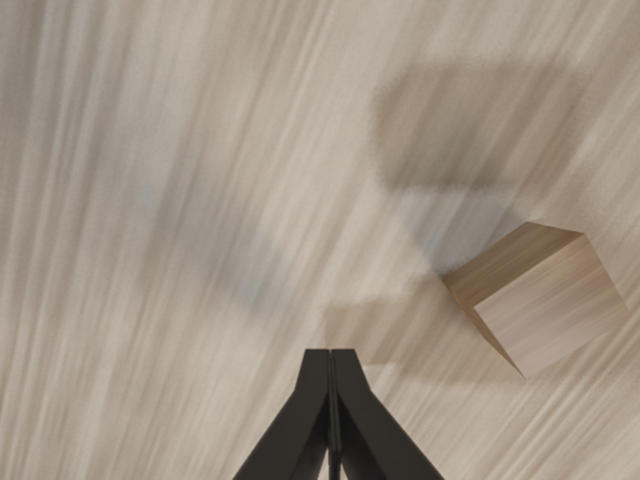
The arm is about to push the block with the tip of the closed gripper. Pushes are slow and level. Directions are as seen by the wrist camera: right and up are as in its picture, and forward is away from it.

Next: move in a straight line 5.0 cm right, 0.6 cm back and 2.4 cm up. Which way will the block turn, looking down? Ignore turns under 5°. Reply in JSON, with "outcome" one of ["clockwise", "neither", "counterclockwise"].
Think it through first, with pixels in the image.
The push goes from (329, 374) to (496, 303).
In the image, it goes mostly right.
The center of mass is at (526, 296). Projected to the push's height, it's at (539, 303).
The push's line passes above the center of mass.
Pushing right, above the center of mass, turns it clockwise.
Answer: {"outcome": "clockwise"}

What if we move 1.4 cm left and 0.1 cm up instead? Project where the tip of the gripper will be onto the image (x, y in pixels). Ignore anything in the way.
(284, 372)

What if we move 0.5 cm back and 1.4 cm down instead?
(330, 431)

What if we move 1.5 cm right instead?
(374, 375)

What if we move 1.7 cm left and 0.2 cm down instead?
(276, 379)
